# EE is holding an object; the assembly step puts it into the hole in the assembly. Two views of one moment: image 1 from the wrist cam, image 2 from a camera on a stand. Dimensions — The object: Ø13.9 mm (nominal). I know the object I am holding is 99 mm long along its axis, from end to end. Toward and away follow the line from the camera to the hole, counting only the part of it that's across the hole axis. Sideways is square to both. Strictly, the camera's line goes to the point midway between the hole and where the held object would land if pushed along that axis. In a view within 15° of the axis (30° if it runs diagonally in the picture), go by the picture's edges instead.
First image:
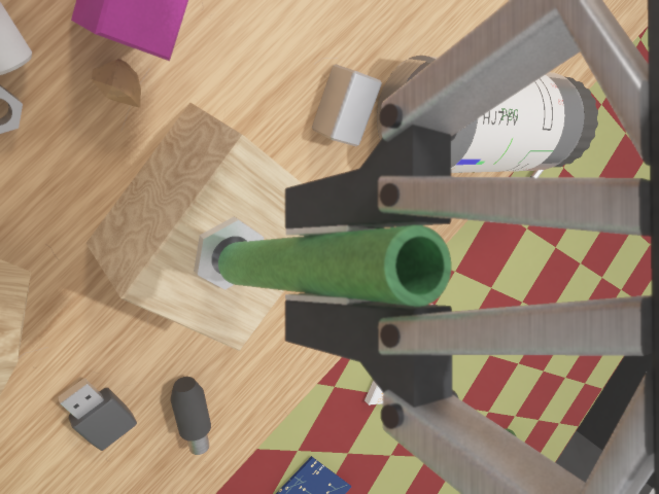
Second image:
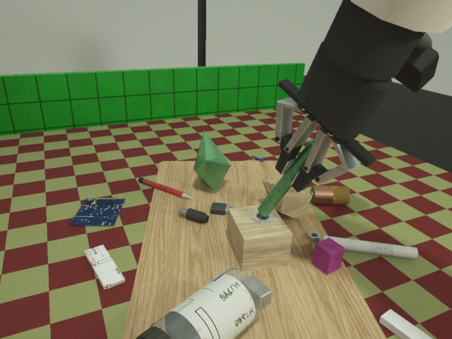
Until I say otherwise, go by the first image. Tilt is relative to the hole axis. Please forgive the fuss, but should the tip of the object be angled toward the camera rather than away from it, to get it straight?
Yes

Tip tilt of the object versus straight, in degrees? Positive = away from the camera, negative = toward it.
+25°

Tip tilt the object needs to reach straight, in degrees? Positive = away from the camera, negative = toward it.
-25°

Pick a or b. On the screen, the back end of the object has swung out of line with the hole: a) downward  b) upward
b

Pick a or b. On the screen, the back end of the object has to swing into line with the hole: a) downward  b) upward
a

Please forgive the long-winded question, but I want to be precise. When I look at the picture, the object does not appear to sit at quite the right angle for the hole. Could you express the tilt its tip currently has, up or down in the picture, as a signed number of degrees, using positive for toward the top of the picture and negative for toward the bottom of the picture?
-12°
